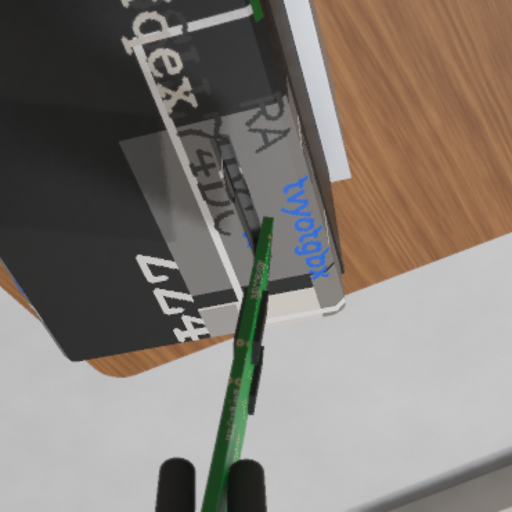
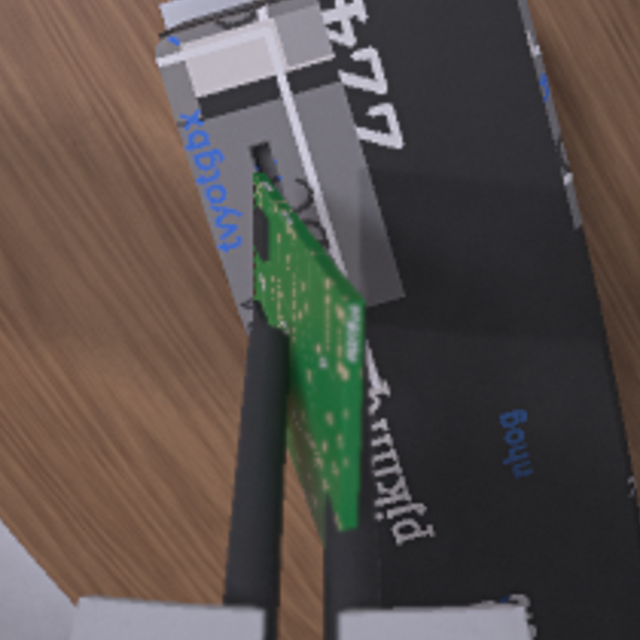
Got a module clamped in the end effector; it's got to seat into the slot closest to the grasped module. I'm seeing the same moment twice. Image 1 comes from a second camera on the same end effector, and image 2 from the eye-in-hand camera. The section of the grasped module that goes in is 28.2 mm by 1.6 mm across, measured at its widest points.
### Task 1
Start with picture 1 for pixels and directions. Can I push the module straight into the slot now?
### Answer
Not yet. Swing the module's rear end 11 degrees to the right and 4 degrees nearer to the camera, pivoting on its tip. Roll it 18 degrees anticlockwise, as seen from its rear end. Shift the module 3 mm to the left. Then push it straight in.
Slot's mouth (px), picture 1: (241, 202)
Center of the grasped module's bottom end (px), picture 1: (264, 275)
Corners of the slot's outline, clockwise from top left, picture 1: (209, 140), (227, 136), (270, 256), (254, 259)
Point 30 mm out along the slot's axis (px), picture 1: (243, 331)
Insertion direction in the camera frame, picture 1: [0.02, -0.64, 0.77]
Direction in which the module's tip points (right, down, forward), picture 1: [0.20, -0.68, 0.70]
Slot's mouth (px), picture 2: (284, 225)
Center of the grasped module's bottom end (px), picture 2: (257, 261)
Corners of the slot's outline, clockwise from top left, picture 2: (250, 147), (268, 142), (317, 298), (300, 303)
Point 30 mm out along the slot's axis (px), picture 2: (277, 286)
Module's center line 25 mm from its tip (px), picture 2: (281, 311)
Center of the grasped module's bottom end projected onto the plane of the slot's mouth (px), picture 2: (264, 226)
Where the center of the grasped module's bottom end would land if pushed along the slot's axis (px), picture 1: (260, 201)
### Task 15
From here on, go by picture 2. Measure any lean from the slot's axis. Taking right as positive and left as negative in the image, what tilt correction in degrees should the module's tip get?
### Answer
10°
